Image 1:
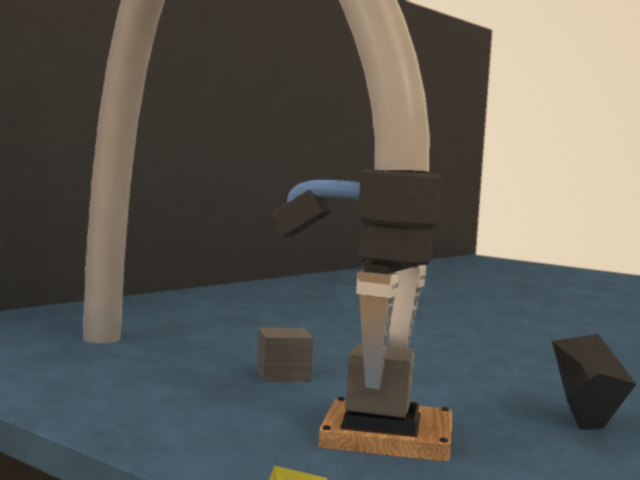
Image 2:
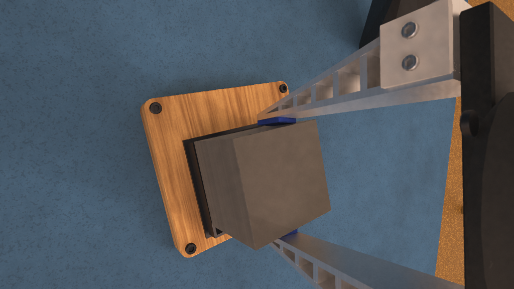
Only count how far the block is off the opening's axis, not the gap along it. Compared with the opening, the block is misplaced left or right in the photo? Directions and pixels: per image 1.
Left
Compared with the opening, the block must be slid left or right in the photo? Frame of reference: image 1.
Right
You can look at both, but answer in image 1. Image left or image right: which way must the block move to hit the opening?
Image right
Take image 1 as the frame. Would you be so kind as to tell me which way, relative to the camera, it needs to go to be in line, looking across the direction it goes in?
Toward the camera
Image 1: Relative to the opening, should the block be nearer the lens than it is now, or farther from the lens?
Nearer
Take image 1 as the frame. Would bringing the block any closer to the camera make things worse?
No
